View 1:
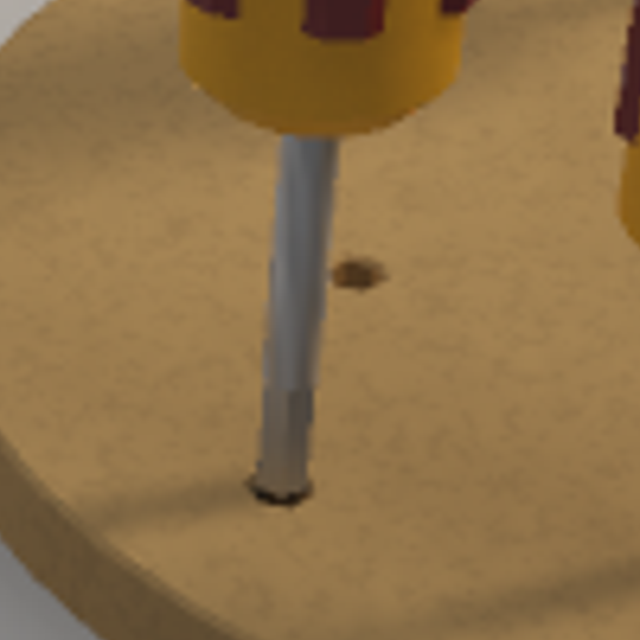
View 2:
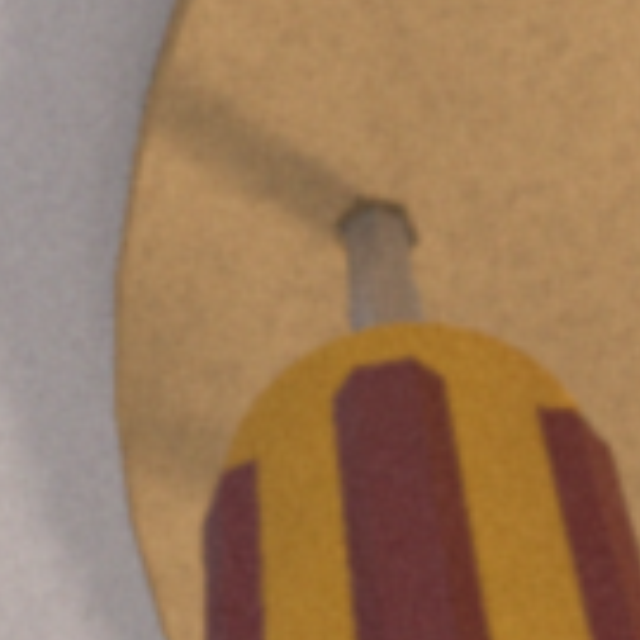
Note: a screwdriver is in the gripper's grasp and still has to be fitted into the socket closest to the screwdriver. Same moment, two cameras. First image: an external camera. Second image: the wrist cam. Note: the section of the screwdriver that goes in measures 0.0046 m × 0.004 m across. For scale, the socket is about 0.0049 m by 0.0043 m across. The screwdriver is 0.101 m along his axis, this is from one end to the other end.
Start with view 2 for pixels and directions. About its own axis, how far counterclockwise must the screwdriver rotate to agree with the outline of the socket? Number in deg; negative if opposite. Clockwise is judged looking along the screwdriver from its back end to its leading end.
+20
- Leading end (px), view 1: (281, 484)
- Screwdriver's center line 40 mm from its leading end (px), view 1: (319, 36)
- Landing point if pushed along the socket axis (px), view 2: (374, 235)
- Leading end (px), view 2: (374, 237)
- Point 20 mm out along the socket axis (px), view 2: (369, 379)
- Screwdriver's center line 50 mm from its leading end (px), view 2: (427, 604)
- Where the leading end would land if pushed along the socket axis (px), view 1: (280, 487)
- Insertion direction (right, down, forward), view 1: [0.04, 0.79, 0.61]
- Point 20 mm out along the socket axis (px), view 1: (303, 283)

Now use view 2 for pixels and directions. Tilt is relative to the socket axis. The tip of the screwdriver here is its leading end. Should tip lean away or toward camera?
toward

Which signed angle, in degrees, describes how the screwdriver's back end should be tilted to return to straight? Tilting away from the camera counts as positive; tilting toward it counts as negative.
+4°
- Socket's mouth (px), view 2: (376, 234)

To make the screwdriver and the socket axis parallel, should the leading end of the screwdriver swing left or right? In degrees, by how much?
Right, 4°

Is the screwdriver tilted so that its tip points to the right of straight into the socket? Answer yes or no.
no
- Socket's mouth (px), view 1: (280, 486)
